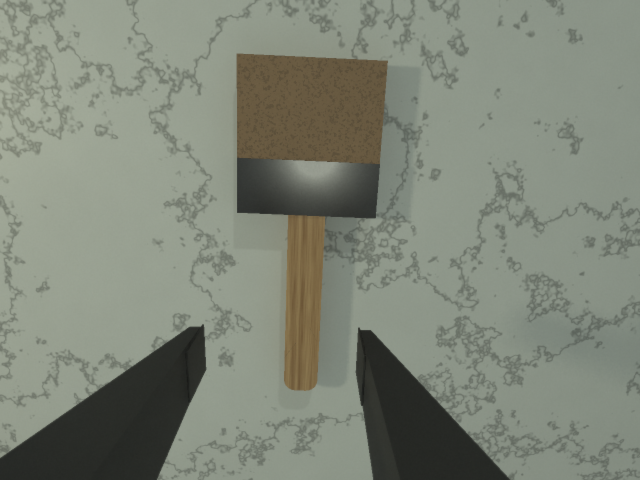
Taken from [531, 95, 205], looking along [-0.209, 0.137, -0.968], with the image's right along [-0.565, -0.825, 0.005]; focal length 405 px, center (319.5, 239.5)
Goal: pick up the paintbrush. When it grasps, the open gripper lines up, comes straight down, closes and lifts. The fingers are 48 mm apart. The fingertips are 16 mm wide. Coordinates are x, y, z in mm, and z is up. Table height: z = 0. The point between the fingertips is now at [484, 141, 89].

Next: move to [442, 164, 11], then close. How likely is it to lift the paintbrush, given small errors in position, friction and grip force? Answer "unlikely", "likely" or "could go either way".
could go either way
